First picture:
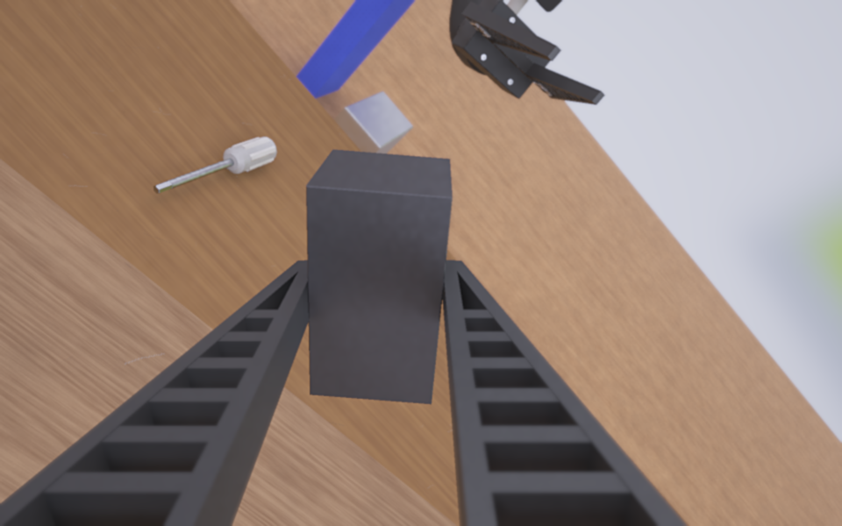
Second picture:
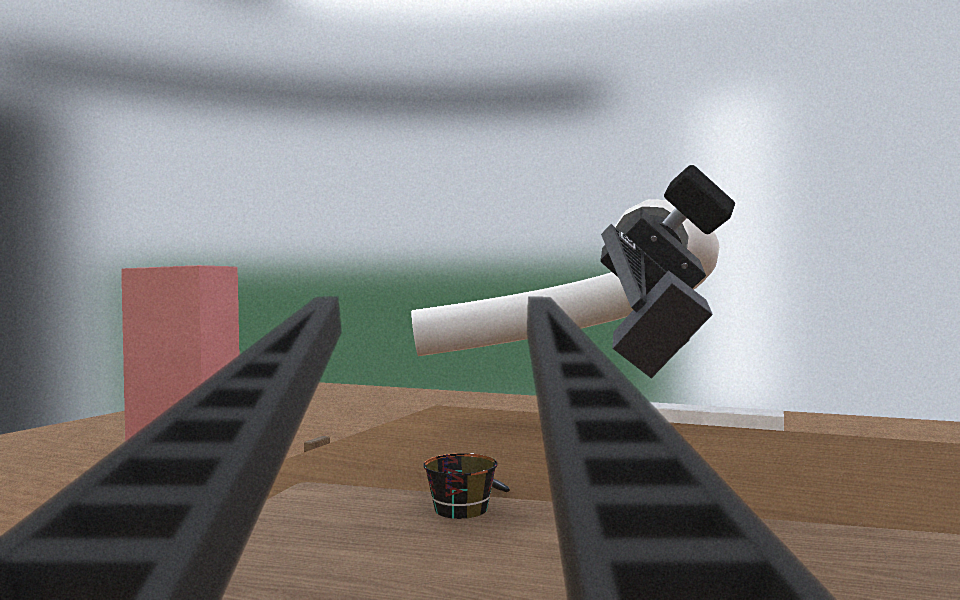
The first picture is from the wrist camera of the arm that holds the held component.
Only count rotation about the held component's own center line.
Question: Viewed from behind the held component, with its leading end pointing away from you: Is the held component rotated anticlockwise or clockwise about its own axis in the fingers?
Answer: clockwise
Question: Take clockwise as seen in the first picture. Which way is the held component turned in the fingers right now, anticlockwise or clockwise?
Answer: clockwise
